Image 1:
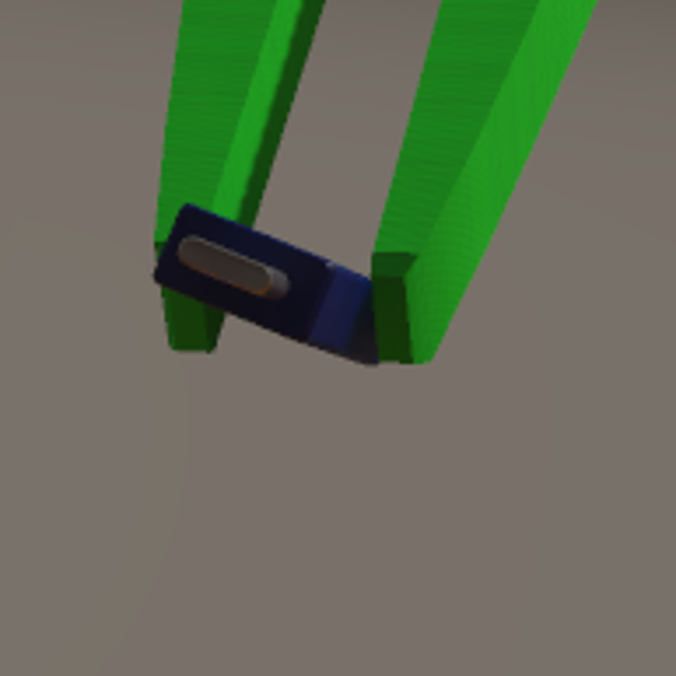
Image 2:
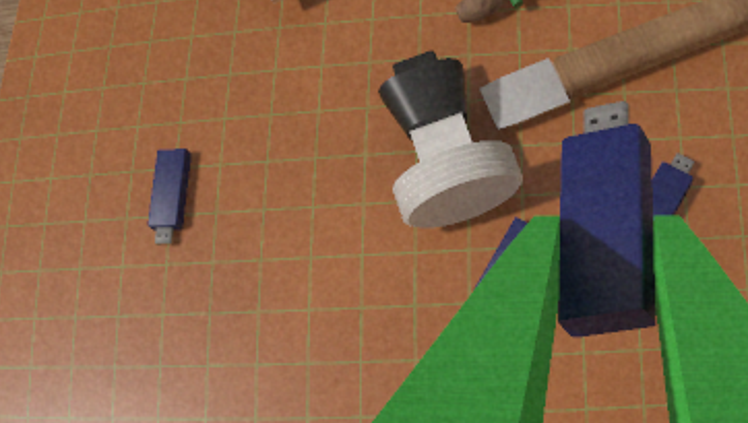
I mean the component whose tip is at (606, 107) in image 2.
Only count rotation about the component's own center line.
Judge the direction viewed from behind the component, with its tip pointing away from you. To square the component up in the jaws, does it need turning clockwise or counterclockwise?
Clockwise
